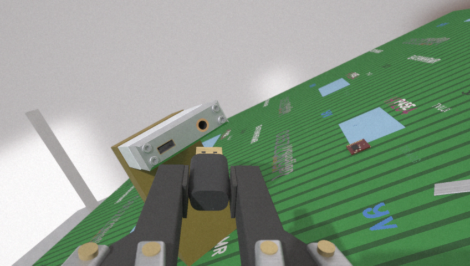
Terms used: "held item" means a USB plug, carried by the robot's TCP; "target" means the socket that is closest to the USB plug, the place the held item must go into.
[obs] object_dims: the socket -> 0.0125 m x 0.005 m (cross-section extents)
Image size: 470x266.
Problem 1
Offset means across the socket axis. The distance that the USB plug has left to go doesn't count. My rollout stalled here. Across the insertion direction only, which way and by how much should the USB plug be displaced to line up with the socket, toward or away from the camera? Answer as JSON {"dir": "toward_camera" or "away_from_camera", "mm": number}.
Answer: {"dir": "away_from_camera", "mm": 2}

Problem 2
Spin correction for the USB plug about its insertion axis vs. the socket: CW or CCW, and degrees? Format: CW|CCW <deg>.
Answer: CCW 27

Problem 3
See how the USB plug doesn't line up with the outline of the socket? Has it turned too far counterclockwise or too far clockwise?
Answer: clockwise

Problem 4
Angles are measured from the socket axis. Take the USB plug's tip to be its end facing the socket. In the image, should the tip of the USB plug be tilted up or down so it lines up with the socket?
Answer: down

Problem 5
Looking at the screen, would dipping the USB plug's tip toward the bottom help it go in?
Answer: Yes

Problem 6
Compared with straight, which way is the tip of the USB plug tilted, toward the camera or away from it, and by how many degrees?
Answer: Away from the camera, 23°

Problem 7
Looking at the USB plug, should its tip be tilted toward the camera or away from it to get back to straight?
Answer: toward

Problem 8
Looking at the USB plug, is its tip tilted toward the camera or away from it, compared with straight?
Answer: away

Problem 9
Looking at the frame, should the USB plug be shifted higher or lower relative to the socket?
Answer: Higher
